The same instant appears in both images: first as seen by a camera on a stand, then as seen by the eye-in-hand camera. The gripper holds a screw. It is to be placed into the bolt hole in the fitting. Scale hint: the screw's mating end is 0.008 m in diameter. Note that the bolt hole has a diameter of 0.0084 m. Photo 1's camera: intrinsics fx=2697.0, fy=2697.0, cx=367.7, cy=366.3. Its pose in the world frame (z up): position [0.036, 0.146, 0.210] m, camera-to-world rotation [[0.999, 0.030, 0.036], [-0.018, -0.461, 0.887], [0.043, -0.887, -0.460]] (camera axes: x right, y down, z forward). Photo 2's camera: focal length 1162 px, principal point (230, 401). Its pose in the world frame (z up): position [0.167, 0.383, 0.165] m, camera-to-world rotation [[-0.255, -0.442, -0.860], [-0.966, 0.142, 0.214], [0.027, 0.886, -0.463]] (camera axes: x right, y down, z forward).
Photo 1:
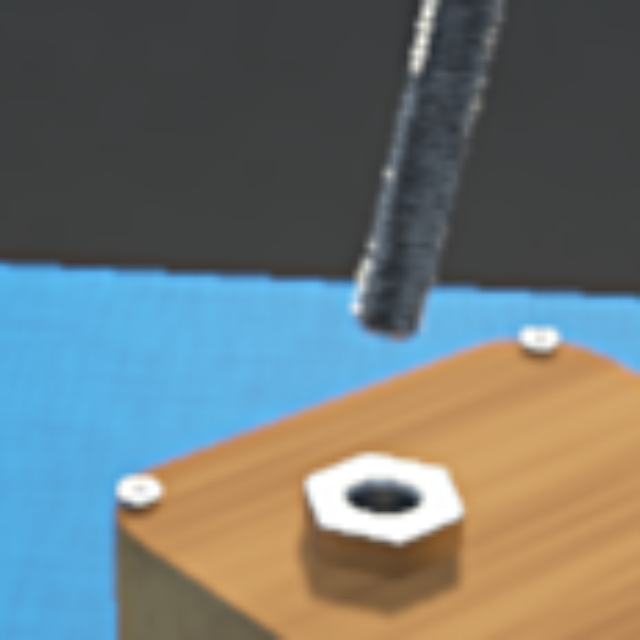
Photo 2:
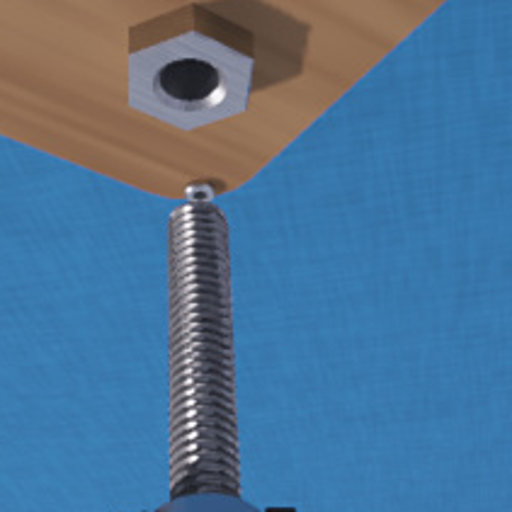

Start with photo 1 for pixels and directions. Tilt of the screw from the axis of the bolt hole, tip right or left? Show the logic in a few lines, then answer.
Tip at (386, 324)
30 mm back along its center line: (444, 84)
If it were straight, that would be at (399, 74)
The difference has a component of 45.7 px right
At about 9.35 px/mm, that's 45.7 / 9.35 = 4.9 mm
Its rear end leans asin(4.9 / 30) = 9° that way, so its tip points left
Answer: left

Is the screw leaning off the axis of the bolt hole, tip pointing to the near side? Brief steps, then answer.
If it were straight, the screw would be seen about 64° from end-on
It's seen about 61° from end-on
Its rear end leans 64 - 61 = 3° to the near side, so its tip points to the far side
Answer: no
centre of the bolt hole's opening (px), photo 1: (383, 496)
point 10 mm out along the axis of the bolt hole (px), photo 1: (387, 421)
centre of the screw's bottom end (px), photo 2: (198, 221)
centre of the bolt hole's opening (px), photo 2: (189, 85)
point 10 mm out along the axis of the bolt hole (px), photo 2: (190, 142)
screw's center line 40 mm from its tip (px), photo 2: (205, 480)
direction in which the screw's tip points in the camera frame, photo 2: [-0.04, -0.79, 0.61]
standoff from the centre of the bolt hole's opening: 22.7 mm
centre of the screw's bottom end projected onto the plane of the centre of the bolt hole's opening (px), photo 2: (195, 88)
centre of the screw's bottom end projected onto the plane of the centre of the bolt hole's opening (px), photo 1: (377, 499)

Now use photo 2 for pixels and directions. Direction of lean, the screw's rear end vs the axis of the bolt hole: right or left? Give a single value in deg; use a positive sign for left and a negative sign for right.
0
